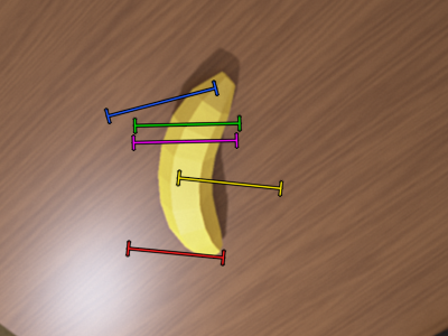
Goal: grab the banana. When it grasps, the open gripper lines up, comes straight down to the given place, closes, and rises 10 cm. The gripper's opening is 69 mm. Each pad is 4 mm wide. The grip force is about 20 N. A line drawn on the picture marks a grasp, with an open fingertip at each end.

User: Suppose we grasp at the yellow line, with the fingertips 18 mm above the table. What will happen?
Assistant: A finger hits the banana on the way in.
